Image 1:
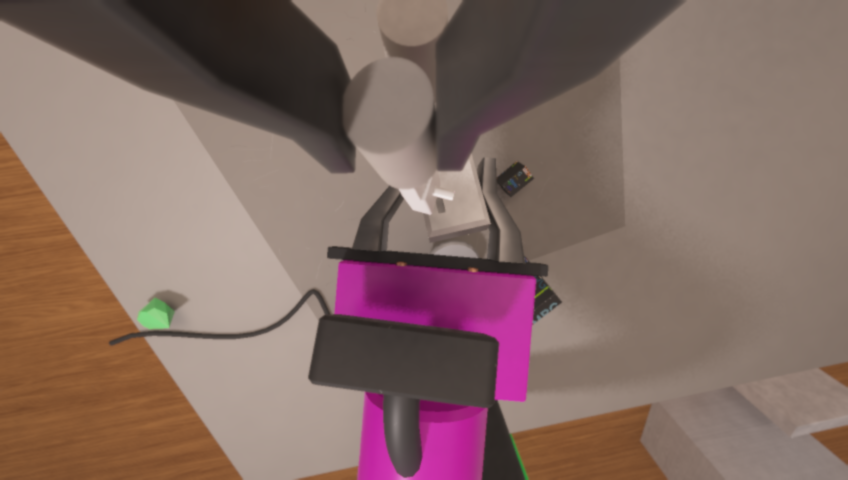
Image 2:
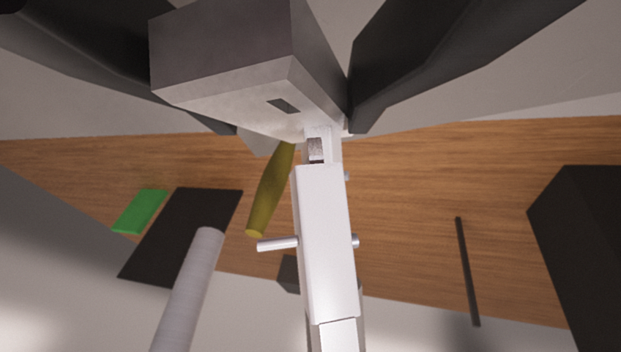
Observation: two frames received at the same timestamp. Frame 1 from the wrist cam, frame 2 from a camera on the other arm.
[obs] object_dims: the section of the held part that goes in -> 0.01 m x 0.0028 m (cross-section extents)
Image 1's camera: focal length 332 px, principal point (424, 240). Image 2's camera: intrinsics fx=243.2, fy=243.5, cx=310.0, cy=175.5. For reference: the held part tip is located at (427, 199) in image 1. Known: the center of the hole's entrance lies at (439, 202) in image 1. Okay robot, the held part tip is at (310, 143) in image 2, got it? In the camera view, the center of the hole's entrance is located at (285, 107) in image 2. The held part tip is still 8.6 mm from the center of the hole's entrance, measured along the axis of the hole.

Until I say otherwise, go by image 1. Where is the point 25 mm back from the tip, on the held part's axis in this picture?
(420, 183)
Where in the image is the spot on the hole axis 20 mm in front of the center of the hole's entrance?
(439, 187)
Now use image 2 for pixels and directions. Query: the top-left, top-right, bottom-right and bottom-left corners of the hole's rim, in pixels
(265, 101), (281, 98), (301, 112), (288, 114)
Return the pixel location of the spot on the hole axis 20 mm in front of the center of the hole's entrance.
(290, 199)
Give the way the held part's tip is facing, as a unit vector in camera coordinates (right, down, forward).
[-0.11, -0.99, 0.11]
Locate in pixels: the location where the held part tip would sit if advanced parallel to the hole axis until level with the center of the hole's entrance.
(307, 102)
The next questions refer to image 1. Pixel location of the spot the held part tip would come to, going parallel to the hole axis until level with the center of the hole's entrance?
(428, 204)
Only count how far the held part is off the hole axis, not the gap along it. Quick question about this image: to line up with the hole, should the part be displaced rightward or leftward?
It should be displaced rightward.
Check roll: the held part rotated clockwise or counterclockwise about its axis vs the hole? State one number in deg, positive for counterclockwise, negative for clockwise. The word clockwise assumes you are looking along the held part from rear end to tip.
-29
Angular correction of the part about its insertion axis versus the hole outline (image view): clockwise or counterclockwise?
counterclockwise
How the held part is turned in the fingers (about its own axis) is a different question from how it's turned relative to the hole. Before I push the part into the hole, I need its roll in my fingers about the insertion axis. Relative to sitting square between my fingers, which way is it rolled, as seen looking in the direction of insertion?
Clockwise
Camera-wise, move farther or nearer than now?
Farther
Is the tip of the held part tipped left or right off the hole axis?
right
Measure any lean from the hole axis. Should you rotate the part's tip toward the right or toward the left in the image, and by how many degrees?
Toward the left, 4°
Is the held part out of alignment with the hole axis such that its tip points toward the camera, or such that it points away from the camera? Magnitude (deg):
4° away
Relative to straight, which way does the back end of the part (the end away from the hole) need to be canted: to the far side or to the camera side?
Far side
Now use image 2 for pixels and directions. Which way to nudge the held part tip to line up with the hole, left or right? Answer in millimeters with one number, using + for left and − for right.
4.9
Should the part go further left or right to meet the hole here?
left
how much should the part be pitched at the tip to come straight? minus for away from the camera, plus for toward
+5°
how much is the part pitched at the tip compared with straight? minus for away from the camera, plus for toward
-5°
